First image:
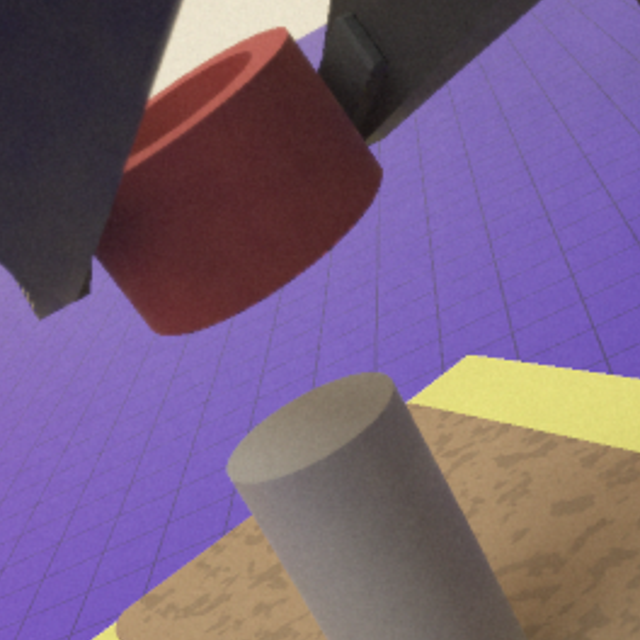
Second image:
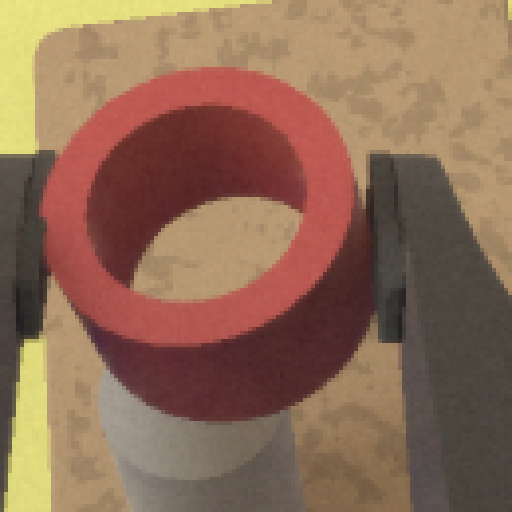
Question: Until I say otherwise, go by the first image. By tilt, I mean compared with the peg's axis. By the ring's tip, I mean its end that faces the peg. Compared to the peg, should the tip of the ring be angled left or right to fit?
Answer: Left.
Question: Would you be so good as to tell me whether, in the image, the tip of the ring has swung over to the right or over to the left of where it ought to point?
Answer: It has swung 5° over to the right.
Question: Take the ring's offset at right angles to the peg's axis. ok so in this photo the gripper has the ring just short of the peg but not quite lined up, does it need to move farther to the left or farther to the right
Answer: farther to the left
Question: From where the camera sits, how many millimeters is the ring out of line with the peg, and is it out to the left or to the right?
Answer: 4 mm, to the right
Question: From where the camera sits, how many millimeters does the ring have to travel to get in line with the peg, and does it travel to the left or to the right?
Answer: 4 mm, to the left
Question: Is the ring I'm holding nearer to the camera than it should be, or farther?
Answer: It's farther than it should be.
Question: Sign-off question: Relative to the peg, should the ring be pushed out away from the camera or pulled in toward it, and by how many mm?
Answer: In toward the camera, 3 mm
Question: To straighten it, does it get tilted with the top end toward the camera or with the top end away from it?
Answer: Top away
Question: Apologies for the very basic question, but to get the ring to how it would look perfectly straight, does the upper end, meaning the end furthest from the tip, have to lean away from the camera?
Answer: Yes
